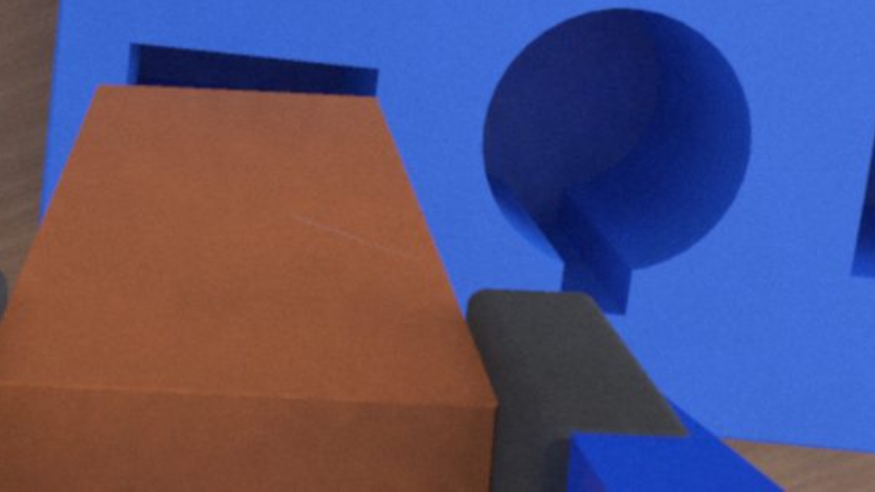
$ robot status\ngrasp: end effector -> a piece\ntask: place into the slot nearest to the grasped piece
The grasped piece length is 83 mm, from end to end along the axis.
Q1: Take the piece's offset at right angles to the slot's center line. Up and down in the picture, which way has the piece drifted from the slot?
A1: Up
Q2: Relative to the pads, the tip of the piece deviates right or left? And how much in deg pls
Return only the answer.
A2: Right, 1°
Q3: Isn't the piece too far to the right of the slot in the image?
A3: No
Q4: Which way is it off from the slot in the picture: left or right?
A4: Left
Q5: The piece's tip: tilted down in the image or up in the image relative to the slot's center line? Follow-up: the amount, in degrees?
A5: Up, 1°
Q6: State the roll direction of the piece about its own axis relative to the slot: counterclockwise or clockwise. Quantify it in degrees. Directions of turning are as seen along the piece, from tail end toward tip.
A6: Counterclockwise, 3°
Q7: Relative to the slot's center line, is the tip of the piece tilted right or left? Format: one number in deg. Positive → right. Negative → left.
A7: 1
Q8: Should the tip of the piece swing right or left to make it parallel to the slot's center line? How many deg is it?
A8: Left, 1°
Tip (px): (235, 140)
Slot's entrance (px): (249, 103)
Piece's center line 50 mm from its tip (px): (234, 294)
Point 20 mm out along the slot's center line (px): (252, 138)
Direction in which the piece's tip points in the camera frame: [-0.01, -0.19, 0.98]
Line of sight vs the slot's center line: 11°
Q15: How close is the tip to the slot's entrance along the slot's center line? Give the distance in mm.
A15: Can't tell exactly from nearly end-on: probably 19 to 40 mm. A look from the side would help.
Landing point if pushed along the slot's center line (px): (233, 98)
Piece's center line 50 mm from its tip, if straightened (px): (241, 279)
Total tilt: 1°
